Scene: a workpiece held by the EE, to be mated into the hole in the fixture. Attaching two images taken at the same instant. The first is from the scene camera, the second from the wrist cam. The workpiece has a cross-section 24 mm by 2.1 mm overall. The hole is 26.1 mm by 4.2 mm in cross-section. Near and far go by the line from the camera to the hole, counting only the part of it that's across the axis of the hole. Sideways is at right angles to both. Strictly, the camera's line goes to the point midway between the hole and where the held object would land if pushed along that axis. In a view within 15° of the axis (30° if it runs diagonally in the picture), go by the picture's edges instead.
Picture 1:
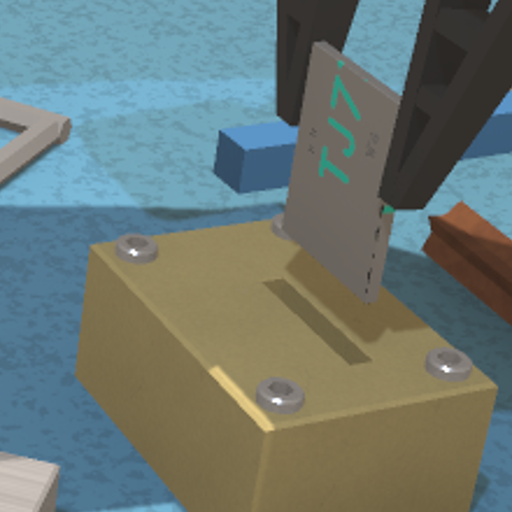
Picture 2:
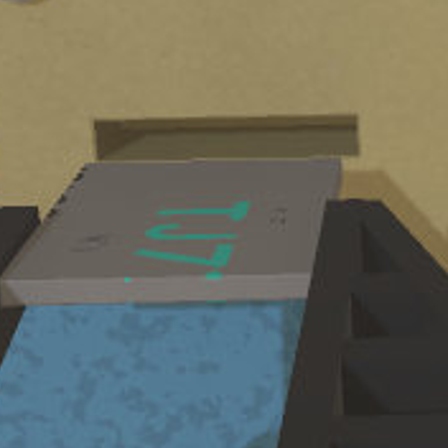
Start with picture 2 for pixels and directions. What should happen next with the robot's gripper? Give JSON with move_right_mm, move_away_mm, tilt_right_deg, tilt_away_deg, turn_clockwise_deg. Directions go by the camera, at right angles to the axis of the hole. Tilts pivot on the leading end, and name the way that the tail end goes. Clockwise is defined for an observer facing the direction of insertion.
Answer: {"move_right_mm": -0.3, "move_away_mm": -0.4, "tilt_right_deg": 0, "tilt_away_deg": 0, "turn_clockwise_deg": 0}
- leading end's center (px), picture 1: (327, 265)
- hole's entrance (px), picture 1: (315, 318)
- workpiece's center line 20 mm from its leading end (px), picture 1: (349, 147)
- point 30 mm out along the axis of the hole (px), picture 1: (347, 143)
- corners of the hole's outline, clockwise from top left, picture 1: (261, 280), (284, 276), (373, 359), (350, 364)
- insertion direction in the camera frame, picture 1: [-0.10, 0.89, 0.45]
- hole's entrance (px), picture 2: (226, 139)
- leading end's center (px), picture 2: (215, 170)
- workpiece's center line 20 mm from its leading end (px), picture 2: (181, 239)
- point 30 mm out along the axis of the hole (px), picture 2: (179, 237)
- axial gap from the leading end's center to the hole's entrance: 9 mm
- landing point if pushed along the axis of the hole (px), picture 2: (227, 143)
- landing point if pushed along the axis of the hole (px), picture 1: (318, 318)
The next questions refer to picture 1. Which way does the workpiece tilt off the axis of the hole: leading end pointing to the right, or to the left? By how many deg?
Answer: 0.0°
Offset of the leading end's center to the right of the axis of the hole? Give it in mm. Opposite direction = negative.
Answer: 0
